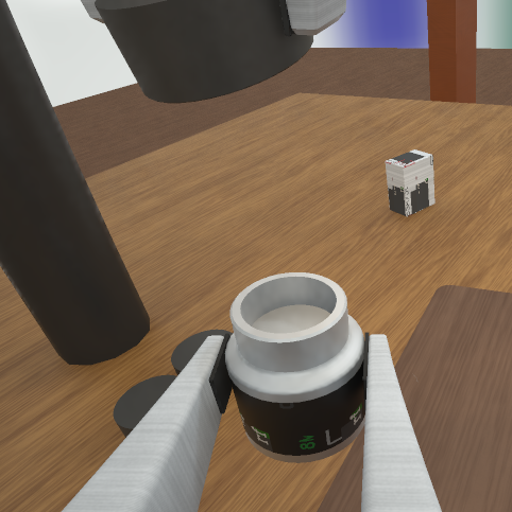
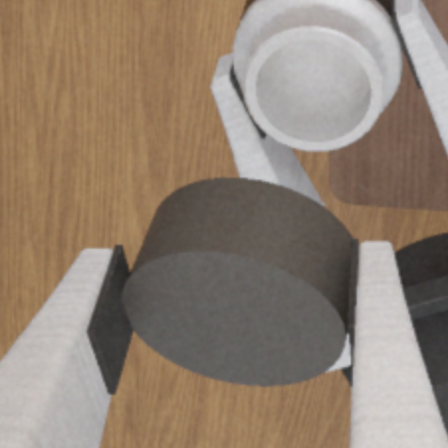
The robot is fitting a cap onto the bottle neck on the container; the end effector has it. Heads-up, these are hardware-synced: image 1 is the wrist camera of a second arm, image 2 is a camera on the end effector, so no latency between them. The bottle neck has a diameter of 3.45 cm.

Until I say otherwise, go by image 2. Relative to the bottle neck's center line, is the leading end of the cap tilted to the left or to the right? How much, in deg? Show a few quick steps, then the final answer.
Leading end at (256, 250)
10 mm back along its center line: (243, 292)
If it were straight, that would be at (249, 284)
The difference has a component of 4.8 px to the left
At about 5.69 px/mm, that's 4.8 / 5.69 = 0.8 mm
Its back end leans asin(0.8 / 10) = 5° that way, so its leading end points to the right
Answer: 5° right
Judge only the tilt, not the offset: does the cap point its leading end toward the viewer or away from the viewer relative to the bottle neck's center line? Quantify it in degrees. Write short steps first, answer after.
Leading end at (256, 250)
10 mm back along its center line: (243, 292)
If it were straight, that would be at (249, 284)
The difference has a component of 9.7 px away from the viewer
At about 4.26 px/mm, that's 9.7 / 4.26 = 2.3 mm
Its back end leans asin(2.3 / 10) = 13° that way, so its leading end points toward the viewer
Answer: 13° toward
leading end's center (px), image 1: (229, 61)
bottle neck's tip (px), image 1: (289, 302)
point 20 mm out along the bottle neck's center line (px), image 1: (279, 244)
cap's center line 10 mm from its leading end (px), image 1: (208, 11)
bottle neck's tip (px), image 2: (313, 92)
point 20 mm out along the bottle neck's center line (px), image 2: (307, 134)
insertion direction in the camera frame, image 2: [-0.03, -0.57, 0.82]
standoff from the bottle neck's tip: 64.6 mm
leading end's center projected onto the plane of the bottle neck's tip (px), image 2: (287, 88)
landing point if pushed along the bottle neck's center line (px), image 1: (272, 296)
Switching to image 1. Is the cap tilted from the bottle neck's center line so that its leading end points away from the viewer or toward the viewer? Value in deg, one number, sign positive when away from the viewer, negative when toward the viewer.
6
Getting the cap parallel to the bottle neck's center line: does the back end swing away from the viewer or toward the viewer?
away
